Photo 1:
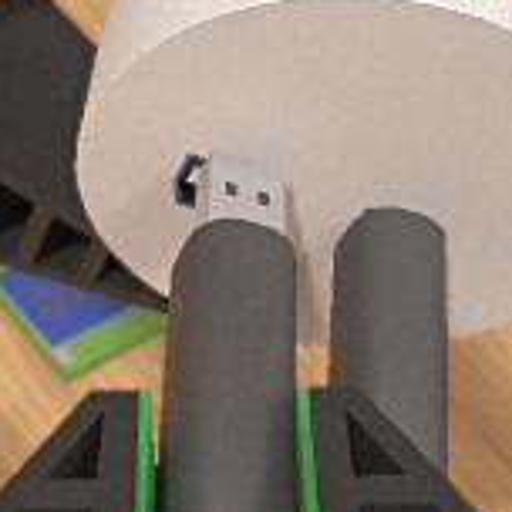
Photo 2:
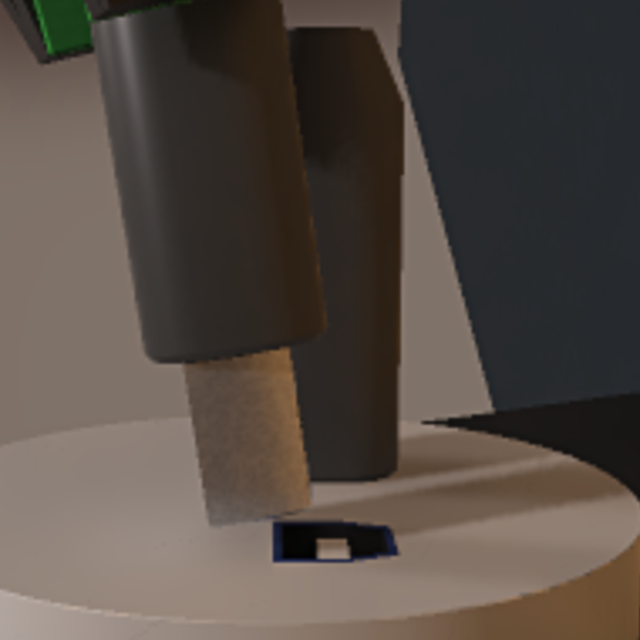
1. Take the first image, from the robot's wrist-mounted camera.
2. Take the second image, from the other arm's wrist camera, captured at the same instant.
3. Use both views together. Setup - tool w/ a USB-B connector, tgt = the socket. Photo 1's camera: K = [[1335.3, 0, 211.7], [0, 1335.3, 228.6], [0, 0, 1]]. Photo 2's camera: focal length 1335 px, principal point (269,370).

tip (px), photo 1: (235,180)
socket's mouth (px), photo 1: (216,189)
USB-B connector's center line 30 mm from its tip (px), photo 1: (228,407)
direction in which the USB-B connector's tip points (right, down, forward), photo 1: [0.03, -0.71, 0.71]
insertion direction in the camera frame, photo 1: [0.10, -0.79, 0.60]
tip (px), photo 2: (262,506)
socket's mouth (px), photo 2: (333,540)
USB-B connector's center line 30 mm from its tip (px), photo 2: (198,90)
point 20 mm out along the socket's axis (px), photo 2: (336,266)
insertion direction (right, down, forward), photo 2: [0.00, 0.98, 0.18]
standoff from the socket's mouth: 2.4 mm
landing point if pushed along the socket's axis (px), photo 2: (262,538)
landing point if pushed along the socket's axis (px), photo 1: (237,162)

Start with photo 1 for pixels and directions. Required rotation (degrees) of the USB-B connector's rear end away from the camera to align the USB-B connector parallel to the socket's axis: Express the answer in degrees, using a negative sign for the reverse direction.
8

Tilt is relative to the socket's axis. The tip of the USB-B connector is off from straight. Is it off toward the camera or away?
away

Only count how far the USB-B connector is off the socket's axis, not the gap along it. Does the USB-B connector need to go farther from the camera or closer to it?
Farther from the camera, by 4.9 mm.

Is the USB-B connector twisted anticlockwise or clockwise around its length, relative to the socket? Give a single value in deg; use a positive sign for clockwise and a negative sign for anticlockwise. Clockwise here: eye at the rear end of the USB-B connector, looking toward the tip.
1
